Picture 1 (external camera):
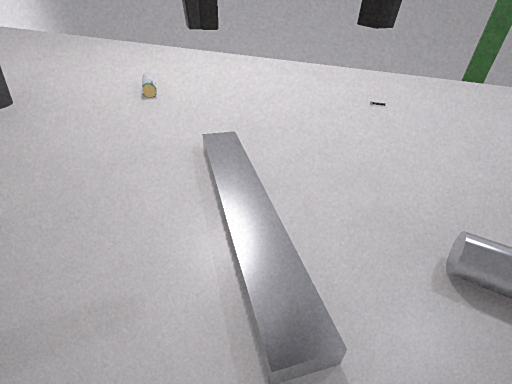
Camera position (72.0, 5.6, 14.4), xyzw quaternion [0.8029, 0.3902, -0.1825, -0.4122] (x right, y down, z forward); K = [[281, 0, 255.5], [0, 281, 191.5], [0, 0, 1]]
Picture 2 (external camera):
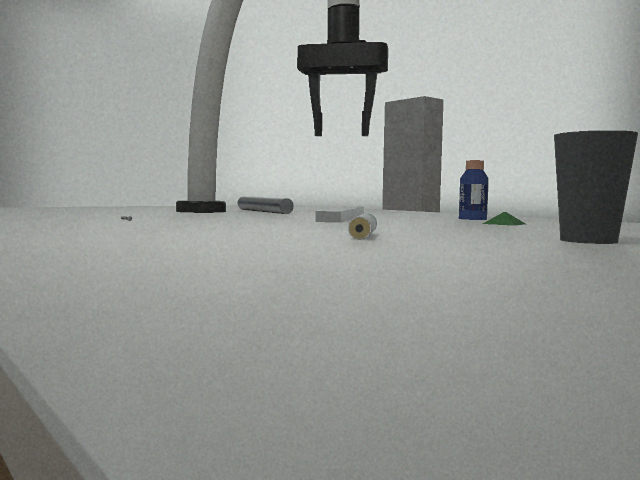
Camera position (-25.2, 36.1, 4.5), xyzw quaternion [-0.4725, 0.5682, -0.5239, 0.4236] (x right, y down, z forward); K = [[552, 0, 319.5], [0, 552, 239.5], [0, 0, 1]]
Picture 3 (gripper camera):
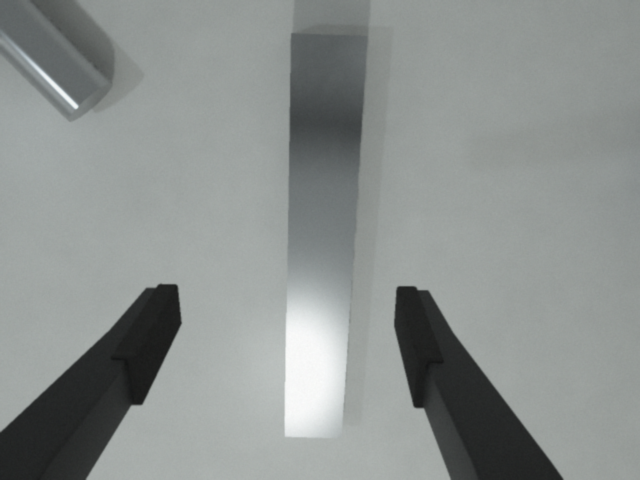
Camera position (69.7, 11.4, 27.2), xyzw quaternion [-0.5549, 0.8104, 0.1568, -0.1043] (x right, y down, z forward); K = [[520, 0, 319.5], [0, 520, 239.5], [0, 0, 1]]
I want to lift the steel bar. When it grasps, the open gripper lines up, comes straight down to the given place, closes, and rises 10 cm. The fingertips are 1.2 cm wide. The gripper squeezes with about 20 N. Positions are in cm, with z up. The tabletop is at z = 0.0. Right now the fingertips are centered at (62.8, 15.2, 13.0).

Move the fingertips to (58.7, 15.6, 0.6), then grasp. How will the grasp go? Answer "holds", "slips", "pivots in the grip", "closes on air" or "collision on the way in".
holds

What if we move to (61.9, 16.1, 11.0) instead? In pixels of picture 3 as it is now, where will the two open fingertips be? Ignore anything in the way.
(184, 305) and (372, 306)

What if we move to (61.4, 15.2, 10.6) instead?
(215, 304) and (398, 305)
